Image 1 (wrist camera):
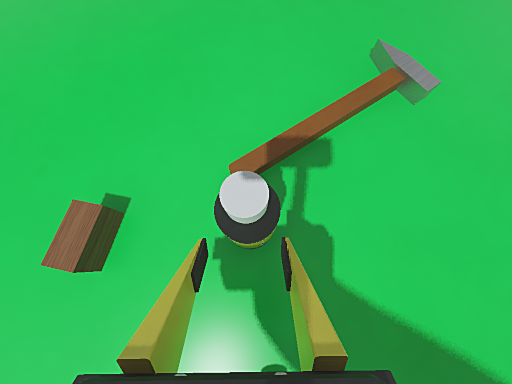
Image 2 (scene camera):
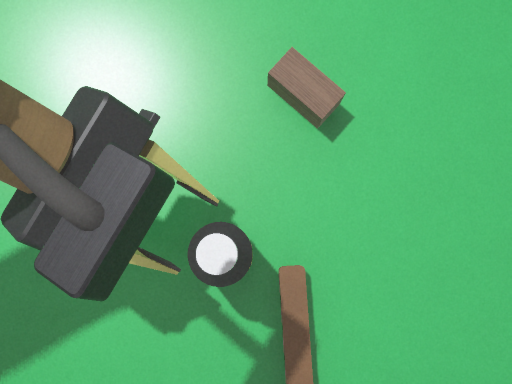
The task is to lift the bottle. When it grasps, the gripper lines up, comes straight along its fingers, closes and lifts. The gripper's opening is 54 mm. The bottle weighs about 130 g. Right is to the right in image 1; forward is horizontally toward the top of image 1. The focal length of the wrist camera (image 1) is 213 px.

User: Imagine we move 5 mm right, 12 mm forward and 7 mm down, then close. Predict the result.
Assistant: It's held firmly, and lifts cleanly.

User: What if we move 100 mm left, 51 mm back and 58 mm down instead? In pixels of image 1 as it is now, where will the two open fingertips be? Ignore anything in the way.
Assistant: (109, 308) and (167, 307)

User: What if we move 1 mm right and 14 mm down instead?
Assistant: (212, 247) and (280, 246)

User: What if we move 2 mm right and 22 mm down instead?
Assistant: (215, 248) and (280, 247)
